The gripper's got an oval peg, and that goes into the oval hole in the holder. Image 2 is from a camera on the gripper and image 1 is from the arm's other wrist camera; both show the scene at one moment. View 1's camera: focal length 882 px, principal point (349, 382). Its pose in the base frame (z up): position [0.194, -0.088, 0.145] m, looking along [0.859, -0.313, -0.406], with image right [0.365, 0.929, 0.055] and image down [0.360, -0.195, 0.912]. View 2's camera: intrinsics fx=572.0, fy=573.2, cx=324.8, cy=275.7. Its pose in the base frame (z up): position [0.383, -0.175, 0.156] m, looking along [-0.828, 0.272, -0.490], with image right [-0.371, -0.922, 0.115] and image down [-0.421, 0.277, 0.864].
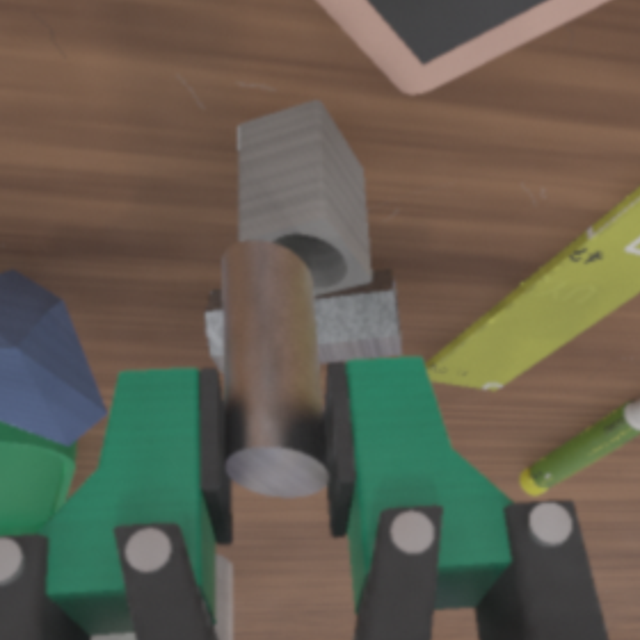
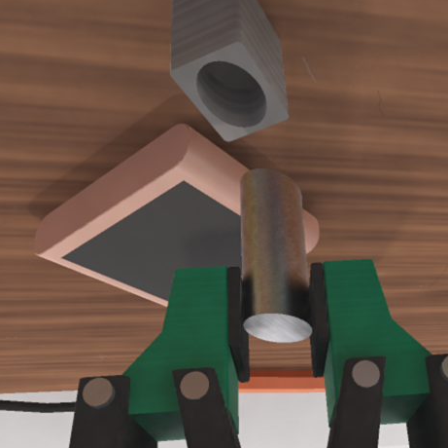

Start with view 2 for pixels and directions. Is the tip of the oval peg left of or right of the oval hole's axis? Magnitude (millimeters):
6.6 mm right

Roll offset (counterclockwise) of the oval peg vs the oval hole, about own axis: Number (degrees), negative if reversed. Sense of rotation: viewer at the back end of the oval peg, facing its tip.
0

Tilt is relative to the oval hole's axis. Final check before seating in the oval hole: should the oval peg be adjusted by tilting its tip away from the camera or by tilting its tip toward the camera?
It should be adjusted by tilting its tip 5° away from the camera.

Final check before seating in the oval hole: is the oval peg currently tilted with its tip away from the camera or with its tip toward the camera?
It is tilted with its tip 5° toward the camera.

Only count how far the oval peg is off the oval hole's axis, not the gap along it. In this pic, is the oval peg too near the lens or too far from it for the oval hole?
Too far

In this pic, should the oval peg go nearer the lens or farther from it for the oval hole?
Nearer

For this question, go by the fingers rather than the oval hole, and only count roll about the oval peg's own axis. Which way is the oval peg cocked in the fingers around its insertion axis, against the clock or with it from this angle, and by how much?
Against the clock, 25°

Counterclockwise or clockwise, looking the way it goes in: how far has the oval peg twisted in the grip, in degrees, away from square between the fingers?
counterclockwise, 25 degrees
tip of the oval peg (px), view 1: (268, 275)
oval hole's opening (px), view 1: (307, 262)
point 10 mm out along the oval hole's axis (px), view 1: (310, 315)
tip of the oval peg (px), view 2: (271, 191)
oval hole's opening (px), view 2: (232, 96)
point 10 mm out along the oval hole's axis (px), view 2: (234, 133)
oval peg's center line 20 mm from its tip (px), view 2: (276, 275)
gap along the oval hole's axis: 11.9 mm
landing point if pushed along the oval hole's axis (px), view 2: (267, 149)
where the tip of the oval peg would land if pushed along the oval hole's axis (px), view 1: (267, 207)

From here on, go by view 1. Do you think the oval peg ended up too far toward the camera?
Yes

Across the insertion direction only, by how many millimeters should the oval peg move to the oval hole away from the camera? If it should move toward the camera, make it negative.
+15.9 mm
